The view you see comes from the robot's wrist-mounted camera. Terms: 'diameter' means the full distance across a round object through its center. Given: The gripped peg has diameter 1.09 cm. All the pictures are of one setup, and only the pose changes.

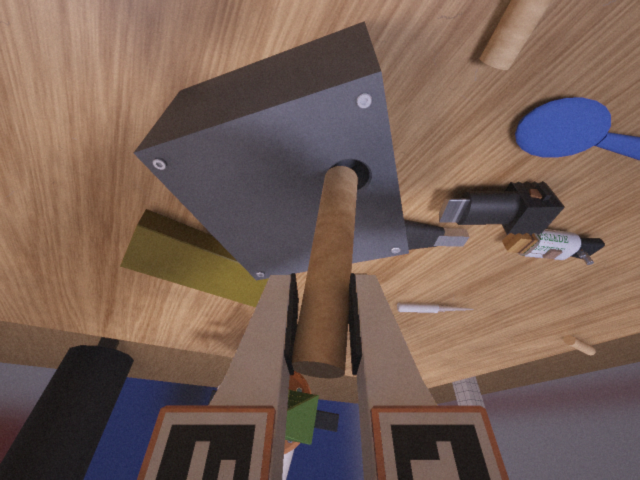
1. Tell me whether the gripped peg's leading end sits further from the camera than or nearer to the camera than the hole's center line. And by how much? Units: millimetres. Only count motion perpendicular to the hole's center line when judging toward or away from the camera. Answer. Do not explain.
0.3 mm nearer
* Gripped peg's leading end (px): (341, 179)
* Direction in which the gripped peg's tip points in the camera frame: [0.12, -0.75, 0.65]

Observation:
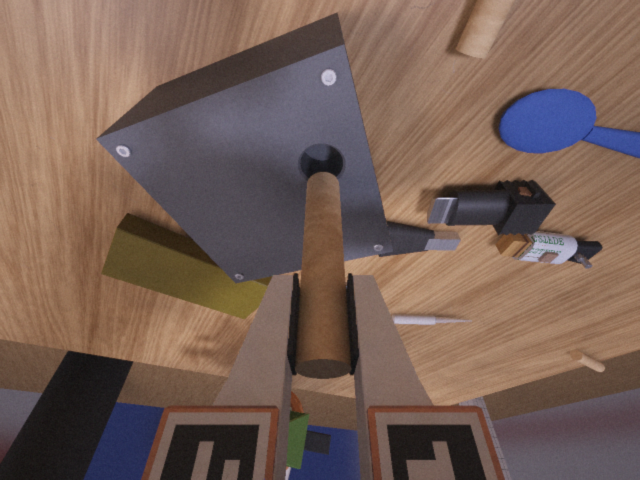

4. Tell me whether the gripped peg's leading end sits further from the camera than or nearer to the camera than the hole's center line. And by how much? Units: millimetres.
7.8 mm further
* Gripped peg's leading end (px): (323, 185)
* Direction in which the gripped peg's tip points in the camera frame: [0.00, -0.71, 0.70]

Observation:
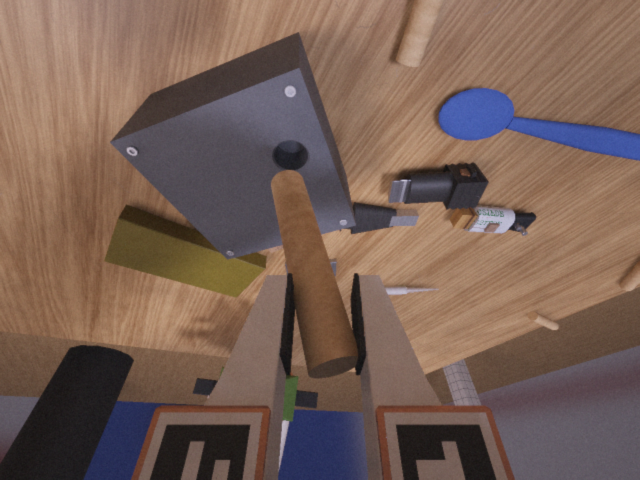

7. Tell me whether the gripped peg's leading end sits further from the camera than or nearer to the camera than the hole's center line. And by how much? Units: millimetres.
6.1 mm nearer
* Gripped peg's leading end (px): (287, 183)
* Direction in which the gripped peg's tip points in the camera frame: [-0.24, -0.72, 0.65]

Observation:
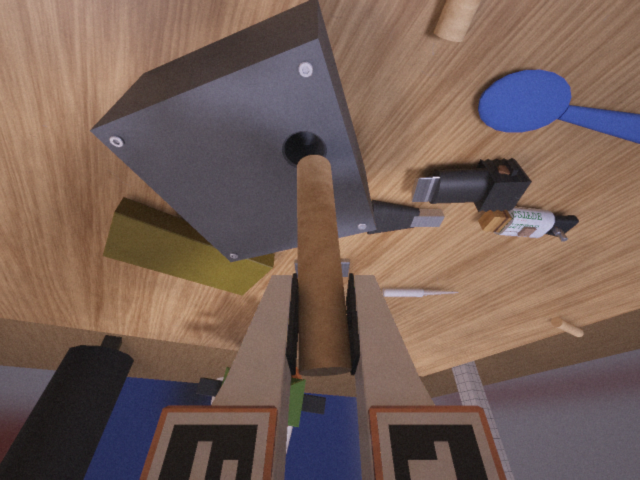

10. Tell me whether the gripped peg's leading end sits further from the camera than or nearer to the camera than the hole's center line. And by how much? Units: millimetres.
0.2 mm nearer
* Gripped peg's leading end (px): (313, 168)
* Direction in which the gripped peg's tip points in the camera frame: [-0.06, -0.82, 0.57]

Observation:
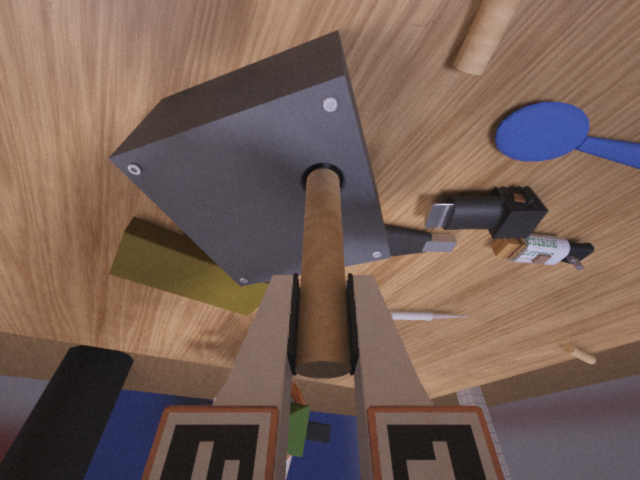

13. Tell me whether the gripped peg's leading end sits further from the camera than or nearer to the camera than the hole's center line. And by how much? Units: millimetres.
0.0 mm
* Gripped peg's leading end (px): (323, 182)
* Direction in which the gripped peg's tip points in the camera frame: [0.00, -0.74, 0.67]

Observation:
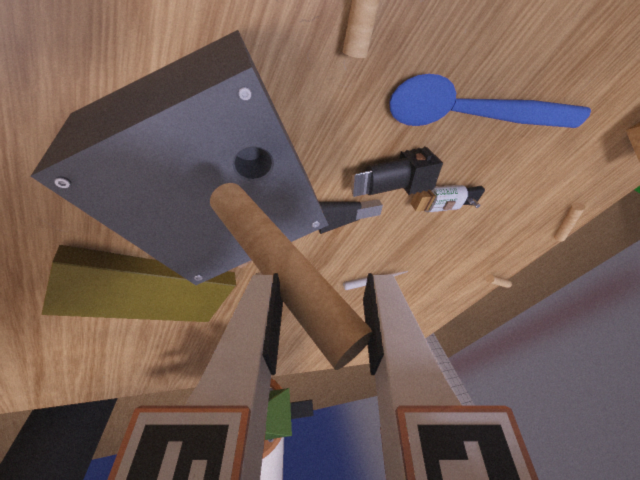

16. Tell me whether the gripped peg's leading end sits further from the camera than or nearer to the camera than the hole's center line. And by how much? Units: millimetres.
3.0 mm nearer
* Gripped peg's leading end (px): (227, 198)
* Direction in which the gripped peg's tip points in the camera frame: [-0.62, -0.59, 0.52]
